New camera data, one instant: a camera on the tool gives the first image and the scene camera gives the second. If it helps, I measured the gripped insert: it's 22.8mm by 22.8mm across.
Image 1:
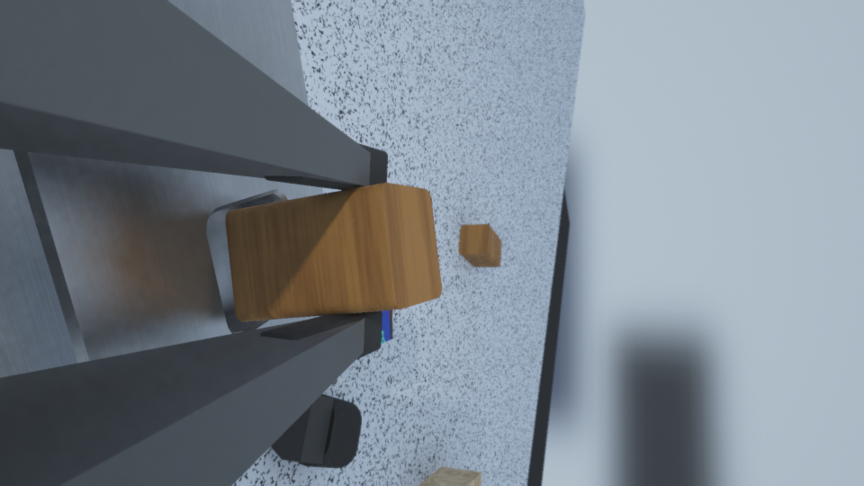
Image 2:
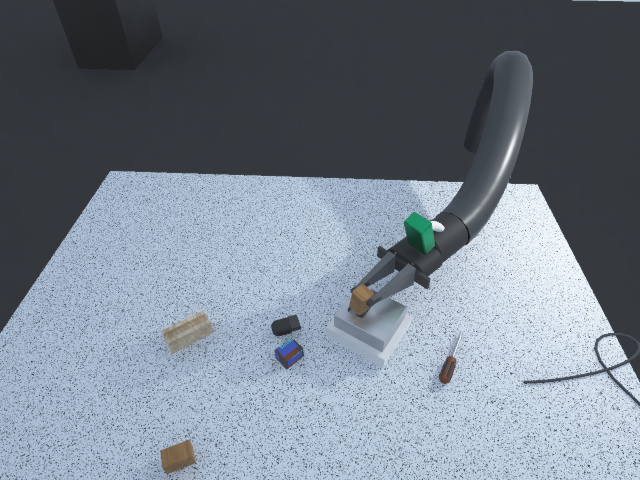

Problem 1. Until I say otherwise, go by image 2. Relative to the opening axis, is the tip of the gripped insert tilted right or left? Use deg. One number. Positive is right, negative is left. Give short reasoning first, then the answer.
Tip at (359, 306)
30 mm back along its center line: (362, 294)
If it were straight, that would be at (360, 293)
The difference has a component of 1.9 px right
At about 0.7 px/mm, that's 1.9 / 0.7 = 2.7 mm
Its tail end leans asin(2.7 / 30) = 5° that way, so its tip points left
Final answer: -5

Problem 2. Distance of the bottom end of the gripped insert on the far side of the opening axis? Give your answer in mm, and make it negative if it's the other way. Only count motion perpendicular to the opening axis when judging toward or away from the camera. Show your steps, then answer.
Image 2: tip at (359, 306), opening at (358, 308)
Image 1: tip at (267, 263), opening at (260, 259)
Let g be the gap along the axis, d the offset away from image 2's camera, and s the offset to the right in image 2
s ≈ 0.1 mm
In image 2 it looks 2.6 mm out along the axis: 0.62 g + 0.79 d = 2.6
In image 1 it looks 1.5 mm out along the axis: 0.78 g - 0.46 d - 0.42 s = 1.5
Solving: g = 2.7 mm, d = 1.2 mm
Final answer: 1.2

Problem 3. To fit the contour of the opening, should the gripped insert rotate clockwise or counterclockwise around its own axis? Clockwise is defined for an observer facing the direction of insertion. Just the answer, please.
counterclockwise

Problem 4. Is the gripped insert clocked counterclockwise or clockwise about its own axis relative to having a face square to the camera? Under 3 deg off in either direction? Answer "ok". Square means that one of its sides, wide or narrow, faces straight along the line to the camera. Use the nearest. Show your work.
Across its tip, its midline runs from (353, 301) to (364, 311)
Square to the camera, that would run from (351, 304) to (366, 308)
So it's rolled about 33° clockwise
Final answer: clockwise

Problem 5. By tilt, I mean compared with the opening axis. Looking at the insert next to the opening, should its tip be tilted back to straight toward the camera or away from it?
Its tip should be tilted back toward the camera.
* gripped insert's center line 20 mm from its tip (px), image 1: (346, 253)
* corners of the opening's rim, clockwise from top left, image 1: (206, 216), (284, 190), (303, 293), (233, 338)
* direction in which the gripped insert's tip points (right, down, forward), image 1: [-0.92, 0.12, 0.38]
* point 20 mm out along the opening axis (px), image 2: (359, 299)
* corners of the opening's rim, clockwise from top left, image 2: (355, 298), (370, 306), (362, 318), (347, 310)
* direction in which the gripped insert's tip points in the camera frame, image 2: [-0.09, 0.68, 0.73]
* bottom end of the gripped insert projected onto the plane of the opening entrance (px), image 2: (359, 307)
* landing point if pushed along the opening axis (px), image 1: (257, 263)

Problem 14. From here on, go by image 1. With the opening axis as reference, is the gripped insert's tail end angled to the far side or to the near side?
near side

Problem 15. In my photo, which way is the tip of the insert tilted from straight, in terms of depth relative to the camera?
Away from the camera
